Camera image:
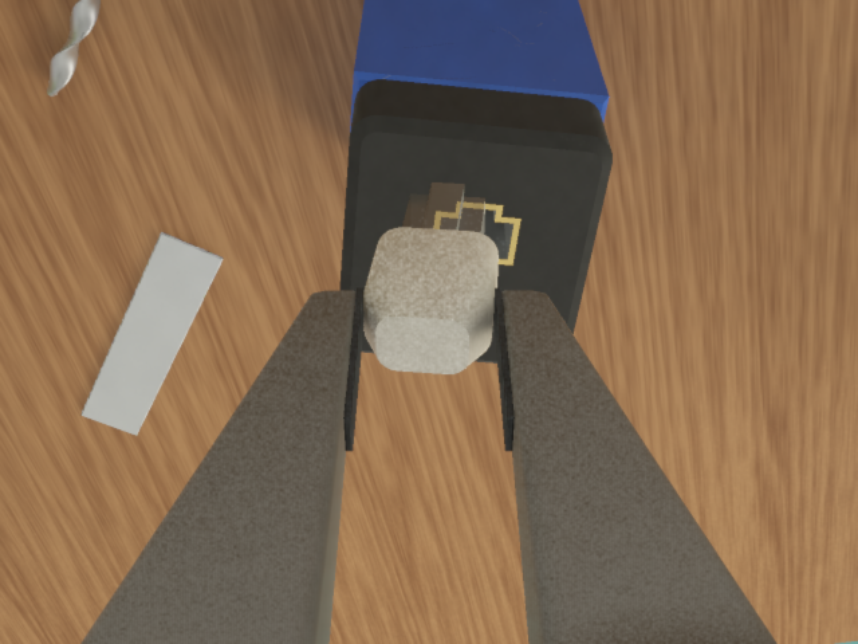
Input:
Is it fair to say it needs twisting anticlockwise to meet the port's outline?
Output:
No
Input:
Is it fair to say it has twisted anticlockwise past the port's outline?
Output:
Yes
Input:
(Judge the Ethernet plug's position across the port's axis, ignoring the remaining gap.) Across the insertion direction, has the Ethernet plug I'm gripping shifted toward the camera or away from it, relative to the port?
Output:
It has shifted toward the camera.
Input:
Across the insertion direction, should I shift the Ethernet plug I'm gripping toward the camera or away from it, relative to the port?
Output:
I should shift it away from the camera.
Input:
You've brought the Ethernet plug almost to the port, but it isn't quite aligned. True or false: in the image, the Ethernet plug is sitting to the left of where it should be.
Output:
True
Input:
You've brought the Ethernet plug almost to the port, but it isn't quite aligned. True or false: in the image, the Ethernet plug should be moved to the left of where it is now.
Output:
False
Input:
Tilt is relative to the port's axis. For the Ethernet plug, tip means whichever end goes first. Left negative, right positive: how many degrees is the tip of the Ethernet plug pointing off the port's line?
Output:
6°
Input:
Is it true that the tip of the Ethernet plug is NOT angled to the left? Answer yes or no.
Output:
yes
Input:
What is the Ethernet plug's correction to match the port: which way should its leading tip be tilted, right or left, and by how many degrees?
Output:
Left, 6 degrees
